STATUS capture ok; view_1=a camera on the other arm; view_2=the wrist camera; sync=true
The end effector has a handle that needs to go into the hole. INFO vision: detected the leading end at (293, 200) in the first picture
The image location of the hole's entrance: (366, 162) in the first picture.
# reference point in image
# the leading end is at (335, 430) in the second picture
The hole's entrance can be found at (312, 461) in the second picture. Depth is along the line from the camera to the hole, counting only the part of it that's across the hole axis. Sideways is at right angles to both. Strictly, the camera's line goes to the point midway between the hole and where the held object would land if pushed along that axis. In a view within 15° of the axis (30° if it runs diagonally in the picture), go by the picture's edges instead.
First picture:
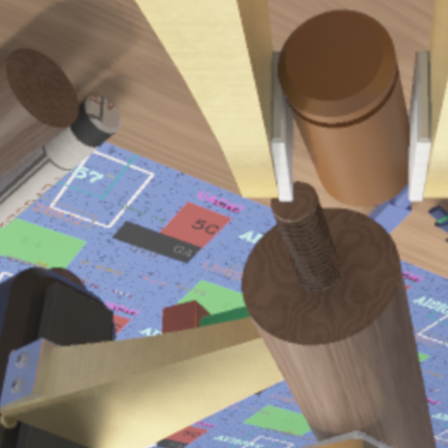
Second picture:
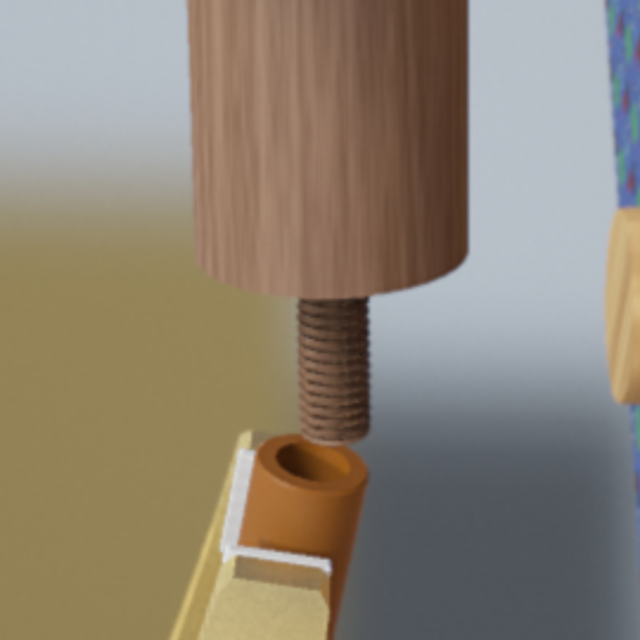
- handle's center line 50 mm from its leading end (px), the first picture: (347, 351)
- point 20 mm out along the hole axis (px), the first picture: (384, 220)
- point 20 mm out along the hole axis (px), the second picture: (343, 310)
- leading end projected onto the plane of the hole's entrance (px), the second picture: (316, 521)
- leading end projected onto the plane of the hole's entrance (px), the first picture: (276, 165)
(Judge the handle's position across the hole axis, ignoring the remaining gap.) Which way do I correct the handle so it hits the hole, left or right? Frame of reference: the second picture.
left
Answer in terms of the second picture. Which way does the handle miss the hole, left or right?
right
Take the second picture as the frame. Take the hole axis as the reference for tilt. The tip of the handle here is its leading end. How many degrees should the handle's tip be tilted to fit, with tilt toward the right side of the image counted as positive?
-12°
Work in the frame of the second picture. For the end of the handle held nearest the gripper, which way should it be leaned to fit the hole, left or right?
right
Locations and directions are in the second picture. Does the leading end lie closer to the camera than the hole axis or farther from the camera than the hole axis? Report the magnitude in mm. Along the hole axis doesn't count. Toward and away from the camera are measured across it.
closer, 13.1 mm
